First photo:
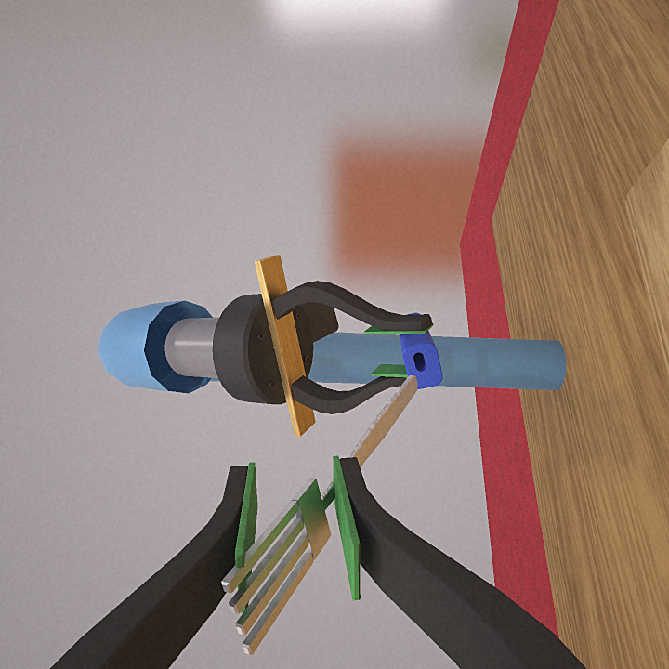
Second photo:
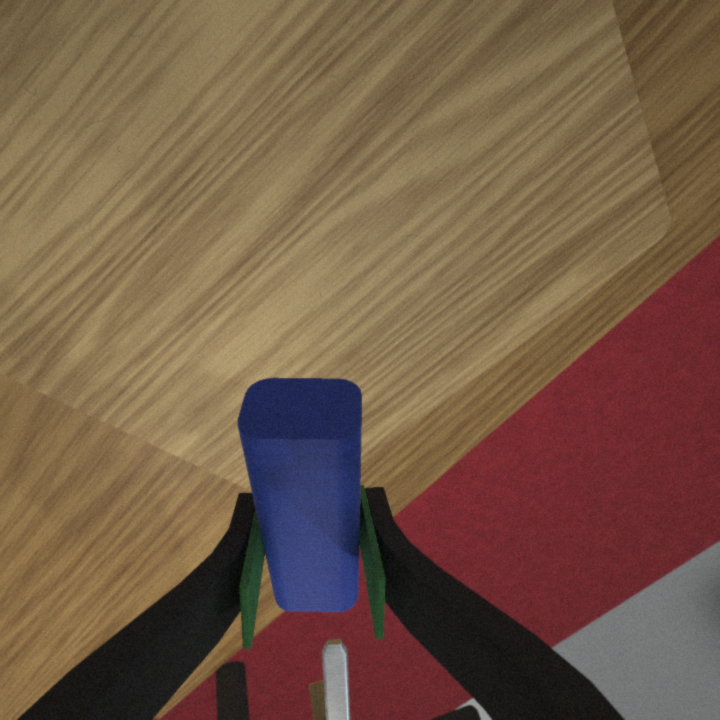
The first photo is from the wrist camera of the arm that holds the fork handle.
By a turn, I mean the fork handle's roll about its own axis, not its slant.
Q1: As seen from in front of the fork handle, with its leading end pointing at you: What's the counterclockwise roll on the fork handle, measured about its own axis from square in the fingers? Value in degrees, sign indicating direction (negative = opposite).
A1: -14
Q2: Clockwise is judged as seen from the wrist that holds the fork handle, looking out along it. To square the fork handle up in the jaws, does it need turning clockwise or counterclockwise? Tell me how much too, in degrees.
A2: 14° clockwise
